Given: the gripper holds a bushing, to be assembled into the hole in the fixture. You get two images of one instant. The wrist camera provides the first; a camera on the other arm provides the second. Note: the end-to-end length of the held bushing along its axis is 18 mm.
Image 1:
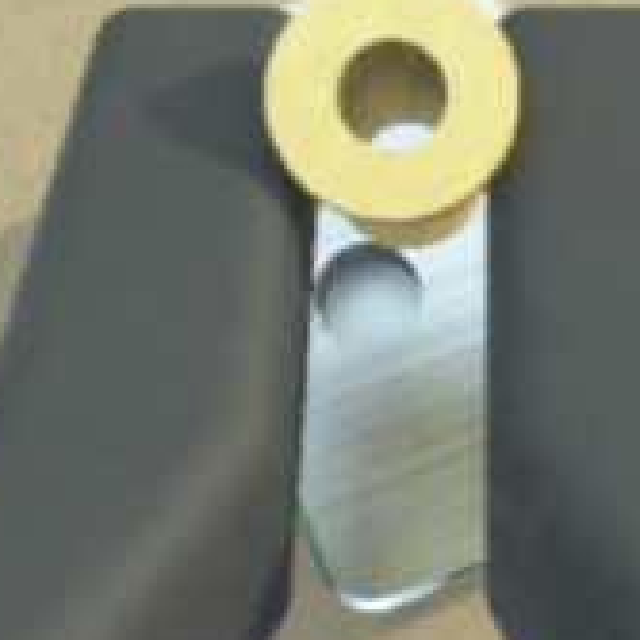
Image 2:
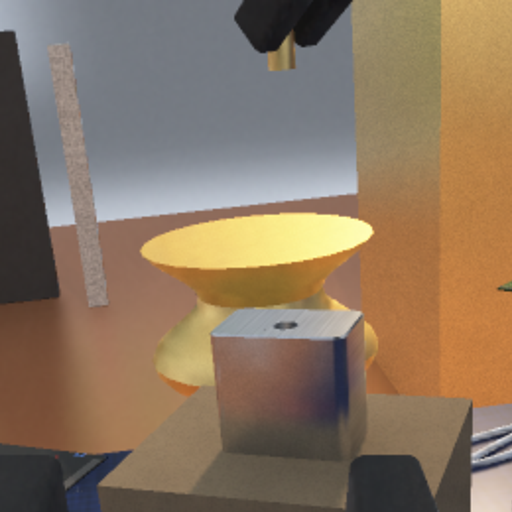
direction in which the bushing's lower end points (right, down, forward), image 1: [0.00, 0.17, 0.98]
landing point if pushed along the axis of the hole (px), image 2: (298, 321)
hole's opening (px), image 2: (285, 325)
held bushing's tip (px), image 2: (282, 69)
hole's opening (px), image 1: (367, 295)
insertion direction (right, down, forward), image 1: [0.00, 0.17, 0.98]
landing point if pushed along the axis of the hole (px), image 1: (436, 309)
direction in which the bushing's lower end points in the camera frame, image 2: [0.09, 0.90, 0.43]
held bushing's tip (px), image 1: (407, 171)
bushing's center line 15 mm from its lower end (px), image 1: (394, 108)
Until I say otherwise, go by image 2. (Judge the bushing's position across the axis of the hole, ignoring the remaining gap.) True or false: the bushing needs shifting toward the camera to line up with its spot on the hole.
True
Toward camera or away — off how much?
2.5 mm away from the camera.
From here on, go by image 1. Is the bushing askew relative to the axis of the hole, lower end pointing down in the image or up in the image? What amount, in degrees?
0.0 degrees
